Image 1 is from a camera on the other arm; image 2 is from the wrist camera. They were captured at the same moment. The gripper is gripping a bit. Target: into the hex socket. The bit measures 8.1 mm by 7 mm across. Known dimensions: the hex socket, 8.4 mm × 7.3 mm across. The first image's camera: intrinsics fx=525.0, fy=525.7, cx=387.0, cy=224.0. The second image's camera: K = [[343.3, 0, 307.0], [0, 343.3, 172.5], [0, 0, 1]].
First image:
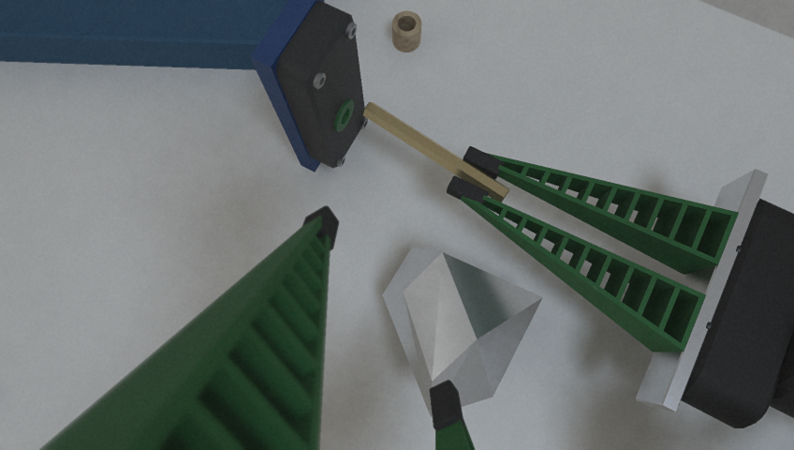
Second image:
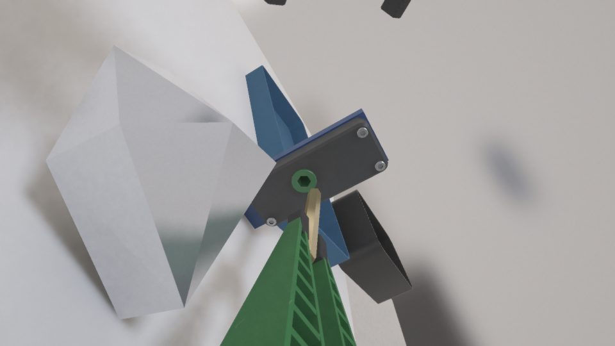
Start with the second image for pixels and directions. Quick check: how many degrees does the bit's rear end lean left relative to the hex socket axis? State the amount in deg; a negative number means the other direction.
+4

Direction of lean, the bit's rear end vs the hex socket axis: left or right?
left

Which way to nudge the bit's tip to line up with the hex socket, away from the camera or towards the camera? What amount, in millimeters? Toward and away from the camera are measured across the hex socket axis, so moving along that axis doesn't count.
4 mm towards

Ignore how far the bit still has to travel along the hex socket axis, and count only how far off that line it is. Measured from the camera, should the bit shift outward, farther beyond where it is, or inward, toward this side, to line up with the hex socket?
Inward
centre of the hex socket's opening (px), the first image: (345, 116)
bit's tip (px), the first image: (367, 108)
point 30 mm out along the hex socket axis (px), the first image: (402, 144)
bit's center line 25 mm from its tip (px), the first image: (412, 136)
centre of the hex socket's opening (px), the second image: (304, 181)
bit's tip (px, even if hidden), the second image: (314, 193)
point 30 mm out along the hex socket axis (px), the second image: (303, 204)
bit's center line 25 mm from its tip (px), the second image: (312, 209)
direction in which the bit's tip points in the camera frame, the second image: [0.07, -0.29, 0.95]
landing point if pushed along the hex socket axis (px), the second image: (314, 187)
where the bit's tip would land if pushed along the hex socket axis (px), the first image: (352, 101)

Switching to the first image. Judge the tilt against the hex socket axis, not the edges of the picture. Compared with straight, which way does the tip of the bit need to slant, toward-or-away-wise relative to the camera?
Toward the camera

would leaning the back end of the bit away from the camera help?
yes

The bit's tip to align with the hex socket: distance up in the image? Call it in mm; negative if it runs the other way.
-8
